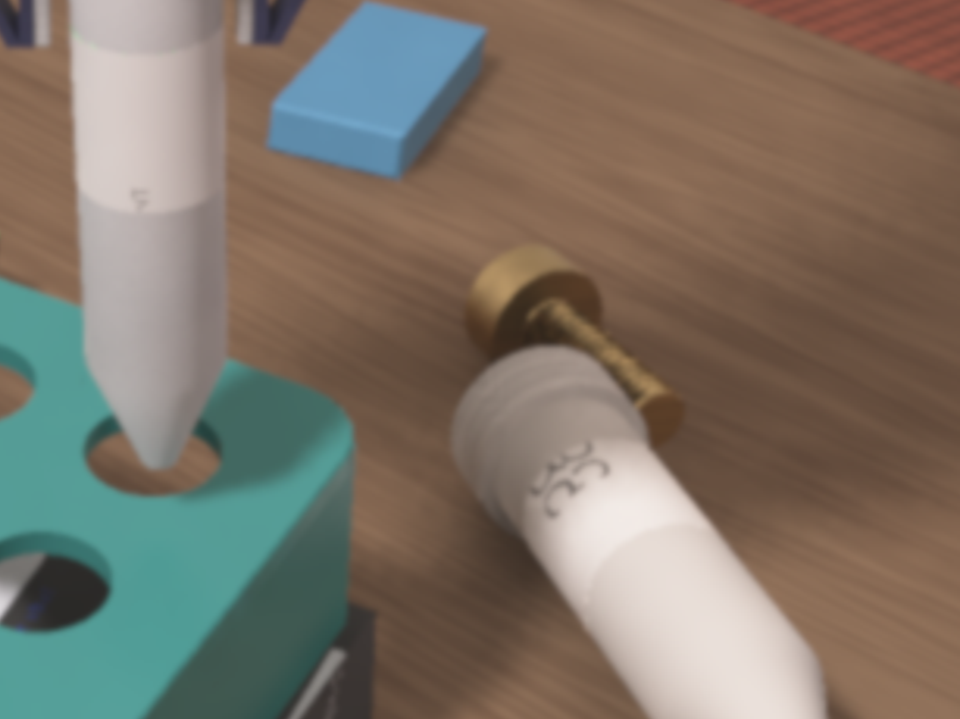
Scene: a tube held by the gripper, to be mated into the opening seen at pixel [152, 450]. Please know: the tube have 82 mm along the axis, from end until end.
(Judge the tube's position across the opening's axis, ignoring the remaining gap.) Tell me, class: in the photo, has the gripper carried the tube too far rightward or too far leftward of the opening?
It has carried it too far rightward.

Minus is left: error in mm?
0.8 mm

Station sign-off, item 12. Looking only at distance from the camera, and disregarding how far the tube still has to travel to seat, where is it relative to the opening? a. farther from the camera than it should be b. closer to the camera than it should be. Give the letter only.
b

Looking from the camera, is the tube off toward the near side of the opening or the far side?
Near side

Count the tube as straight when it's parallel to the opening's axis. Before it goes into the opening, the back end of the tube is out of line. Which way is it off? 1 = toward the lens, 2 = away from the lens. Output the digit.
2

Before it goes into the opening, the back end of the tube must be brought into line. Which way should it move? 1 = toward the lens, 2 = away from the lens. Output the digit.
1

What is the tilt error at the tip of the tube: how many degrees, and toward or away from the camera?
5.6° toward the camera
